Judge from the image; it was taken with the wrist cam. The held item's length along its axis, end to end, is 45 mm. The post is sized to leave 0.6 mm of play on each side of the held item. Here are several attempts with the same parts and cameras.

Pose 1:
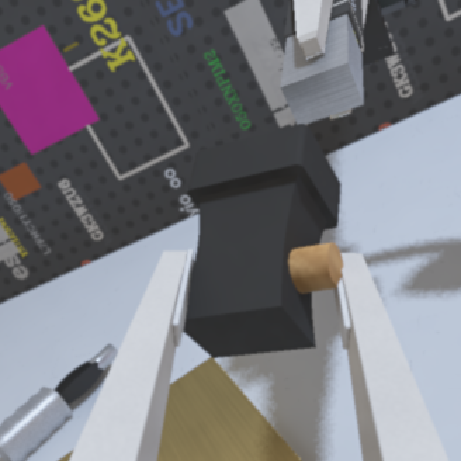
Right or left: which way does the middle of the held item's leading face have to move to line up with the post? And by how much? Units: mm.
11.5 mm right

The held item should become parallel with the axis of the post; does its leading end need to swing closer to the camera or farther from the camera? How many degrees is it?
13° farther

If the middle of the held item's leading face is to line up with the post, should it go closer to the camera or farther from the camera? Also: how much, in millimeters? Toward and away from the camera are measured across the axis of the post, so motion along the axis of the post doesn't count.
4.7 mm closer

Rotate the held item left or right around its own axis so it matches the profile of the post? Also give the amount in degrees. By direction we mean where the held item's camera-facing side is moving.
1° right
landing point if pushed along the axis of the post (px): [277, 108]
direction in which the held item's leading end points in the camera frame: [0.13, -0.84, 0.53]

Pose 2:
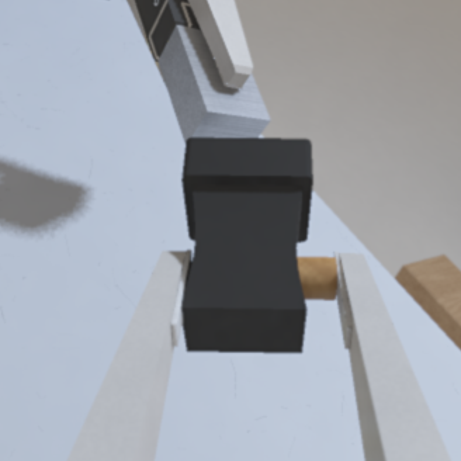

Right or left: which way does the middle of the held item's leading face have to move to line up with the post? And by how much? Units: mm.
1.4 mm left

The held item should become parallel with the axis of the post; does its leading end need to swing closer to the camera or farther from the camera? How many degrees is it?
14° closer

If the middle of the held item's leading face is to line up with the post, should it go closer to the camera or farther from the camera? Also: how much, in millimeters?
1.6 mm farther

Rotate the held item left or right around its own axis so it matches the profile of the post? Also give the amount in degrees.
29° right
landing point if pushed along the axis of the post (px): [232, 127]
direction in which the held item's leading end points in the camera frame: [0.02, -0.81, 0.59]

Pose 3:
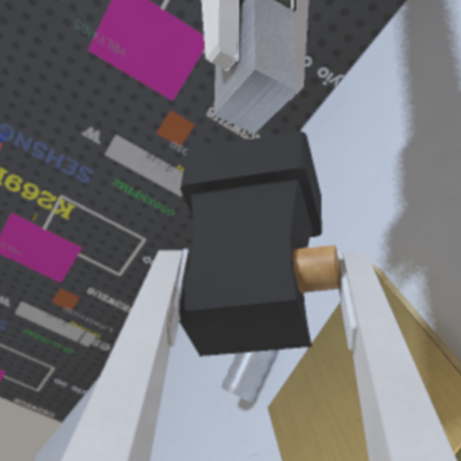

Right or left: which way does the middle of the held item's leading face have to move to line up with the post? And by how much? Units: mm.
0.1 mm left

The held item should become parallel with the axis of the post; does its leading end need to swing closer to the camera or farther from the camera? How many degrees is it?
8° closer

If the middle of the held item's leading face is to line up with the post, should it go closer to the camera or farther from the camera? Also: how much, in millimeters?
3.6 mm closer

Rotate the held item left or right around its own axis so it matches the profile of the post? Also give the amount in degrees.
41° left
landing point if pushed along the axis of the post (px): [255, 113]
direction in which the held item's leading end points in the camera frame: [0.05, -0.79, 0.61]
